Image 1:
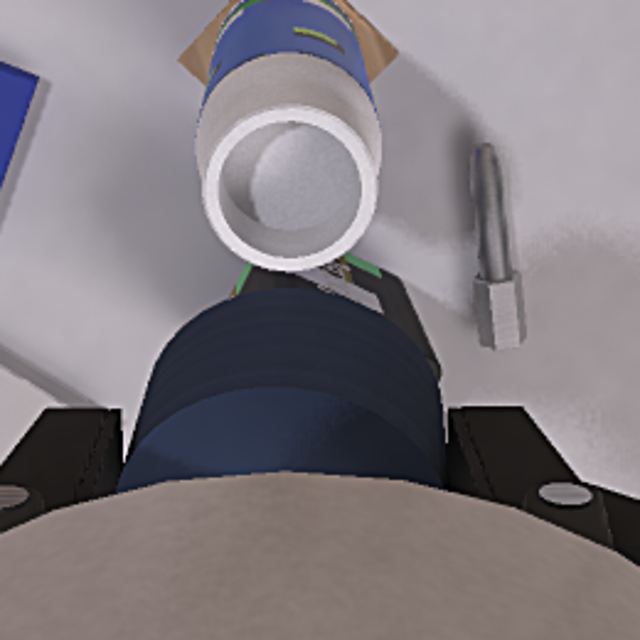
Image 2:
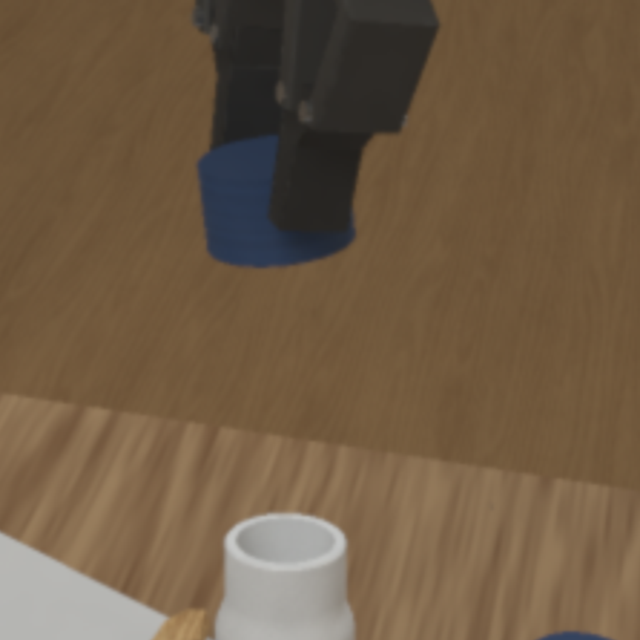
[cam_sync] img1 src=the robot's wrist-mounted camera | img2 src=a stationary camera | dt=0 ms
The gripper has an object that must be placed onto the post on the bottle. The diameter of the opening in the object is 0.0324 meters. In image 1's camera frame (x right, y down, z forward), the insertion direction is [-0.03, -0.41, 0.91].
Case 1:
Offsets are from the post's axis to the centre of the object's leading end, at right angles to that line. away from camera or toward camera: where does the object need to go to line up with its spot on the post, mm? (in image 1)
toward camera, 1.4 mm

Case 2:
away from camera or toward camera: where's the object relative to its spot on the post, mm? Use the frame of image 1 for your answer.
away from camera, 1.4 mm

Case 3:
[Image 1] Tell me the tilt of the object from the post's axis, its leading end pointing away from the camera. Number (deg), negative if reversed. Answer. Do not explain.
-5

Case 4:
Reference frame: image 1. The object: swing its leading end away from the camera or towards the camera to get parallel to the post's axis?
away

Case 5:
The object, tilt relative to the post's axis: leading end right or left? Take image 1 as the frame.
right

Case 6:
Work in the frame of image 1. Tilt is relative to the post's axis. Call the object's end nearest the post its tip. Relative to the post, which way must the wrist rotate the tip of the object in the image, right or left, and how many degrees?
Left, 4 degrees

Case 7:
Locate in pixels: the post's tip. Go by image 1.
(289, 191)

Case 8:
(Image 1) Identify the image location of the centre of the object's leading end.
(293, 418)

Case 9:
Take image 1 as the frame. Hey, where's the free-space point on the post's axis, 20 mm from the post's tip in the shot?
(290, 231)

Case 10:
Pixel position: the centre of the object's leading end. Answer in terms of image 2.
(281, 242)

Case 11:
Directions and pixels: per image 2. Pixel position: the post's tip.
(285, 540)

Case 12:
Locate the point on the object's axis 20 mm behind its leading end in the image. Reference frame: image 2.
(273, 160)

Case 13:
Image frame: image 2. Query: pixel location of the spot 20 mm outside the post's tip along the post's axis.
(285, 469)

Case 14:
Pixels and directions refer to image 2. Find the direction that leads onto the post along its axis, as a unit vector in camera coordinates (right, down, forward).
[-0.02, 0.87, 0.49]

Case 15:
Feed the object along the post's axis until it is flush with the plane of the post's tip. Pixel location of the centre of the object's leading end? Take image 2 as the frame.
(280, 541)

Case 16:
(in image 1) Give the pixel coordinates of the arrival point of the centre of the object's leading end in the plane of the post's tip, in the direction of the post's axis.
(289, 198)

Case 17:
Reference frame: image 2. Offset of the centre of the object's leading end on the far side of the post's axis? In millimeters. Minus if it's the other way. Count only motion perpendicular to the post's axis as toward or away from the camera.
-0.5

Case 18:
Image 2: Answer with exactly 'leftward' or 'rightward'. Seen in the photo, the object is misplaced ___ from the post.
leftward

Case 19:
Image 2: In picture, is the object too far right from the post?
No
